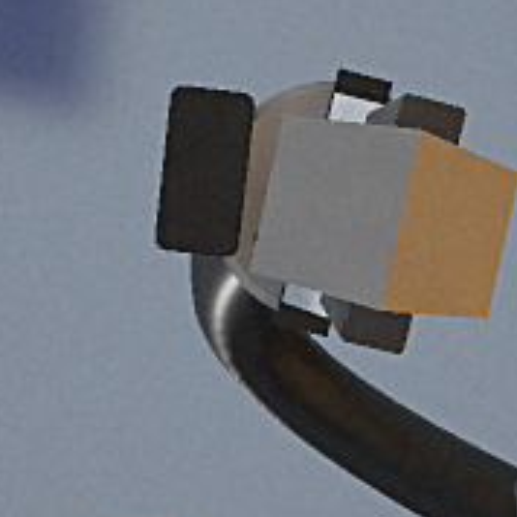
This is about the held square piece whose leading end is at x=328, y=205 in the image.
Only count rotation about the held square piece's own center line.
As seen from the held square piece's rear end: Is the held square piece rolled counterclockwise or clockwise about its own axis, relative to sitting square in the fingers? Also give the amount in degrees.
clockwise, 3°

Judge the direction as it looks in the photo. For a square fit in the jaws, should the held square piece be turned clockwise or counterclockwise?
clockwise

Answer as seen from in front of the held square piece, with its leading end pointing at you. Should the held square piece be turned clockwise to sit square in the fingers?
yes
